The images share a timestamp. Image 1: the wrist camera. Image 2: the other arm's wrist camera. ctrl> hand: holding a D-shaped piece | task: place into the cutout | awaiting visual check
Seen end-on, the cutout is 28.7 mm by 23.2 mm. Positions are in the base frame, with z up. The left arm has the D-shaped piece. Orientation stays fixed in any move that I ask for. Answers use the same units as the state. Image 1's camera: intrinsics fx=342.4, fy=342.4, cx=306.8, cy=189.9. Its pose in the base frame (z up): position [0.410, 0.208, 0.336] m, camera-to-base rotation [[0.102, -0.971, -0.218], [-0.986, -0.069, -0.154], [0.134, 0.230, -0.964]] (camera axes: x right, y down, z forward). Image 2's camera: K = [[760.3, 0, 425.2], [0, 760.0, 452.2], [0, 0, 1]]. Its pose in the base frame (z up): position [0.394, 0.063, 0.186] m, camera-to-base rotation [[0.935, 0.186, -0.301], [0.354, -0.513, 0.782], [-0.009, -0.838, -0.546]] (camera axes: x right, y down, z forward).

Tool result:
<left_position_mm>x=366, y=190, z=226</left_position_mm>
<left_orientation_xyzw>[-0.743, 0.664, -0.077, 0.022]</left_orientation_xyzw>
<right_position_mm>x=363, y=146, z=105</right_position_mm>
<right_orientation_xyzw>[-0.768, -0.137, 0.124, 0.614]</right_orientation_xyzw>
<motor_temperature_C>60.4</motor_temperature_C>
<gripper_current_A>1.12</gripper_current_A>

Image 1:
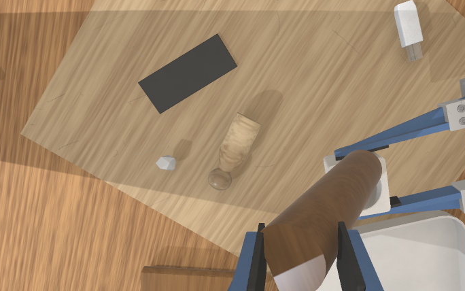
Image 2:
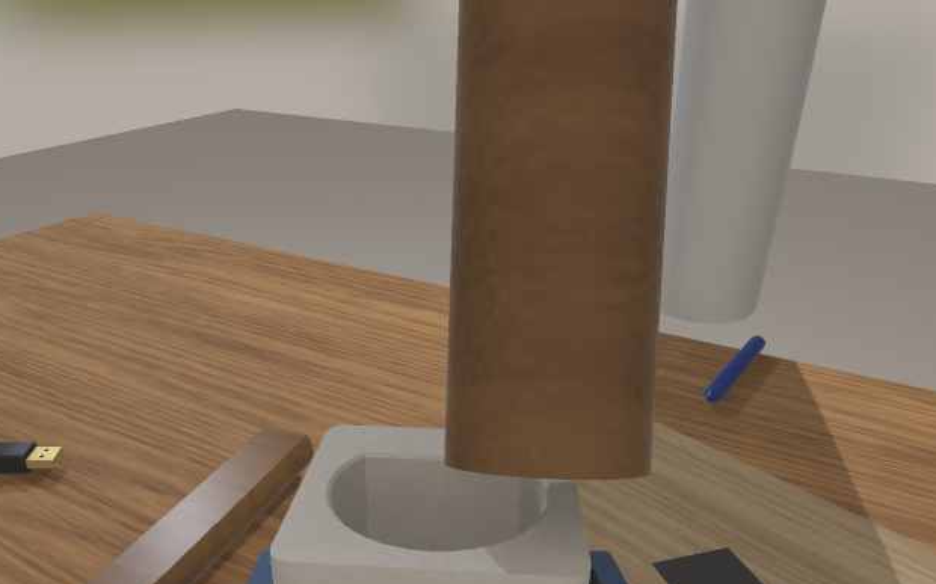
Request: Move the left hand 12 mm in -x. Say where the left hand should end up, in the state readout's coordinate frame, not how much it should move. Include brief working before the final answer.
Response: Now at x=366, y=190, z=226
Move by x=-12, y=0, z=0
x: 366 - 12 = 354
y: 190 + 0 = 190
z: 226 + 0 = 226
Answer: x=354, y=190, z=226
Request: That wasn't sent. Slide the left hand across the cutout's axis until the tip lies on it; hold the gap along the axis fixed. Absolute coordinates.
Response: x=352, y=188, z=226
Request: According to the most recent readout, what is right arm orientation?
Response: [-0.768, -0.137, 0.124, 0.614]
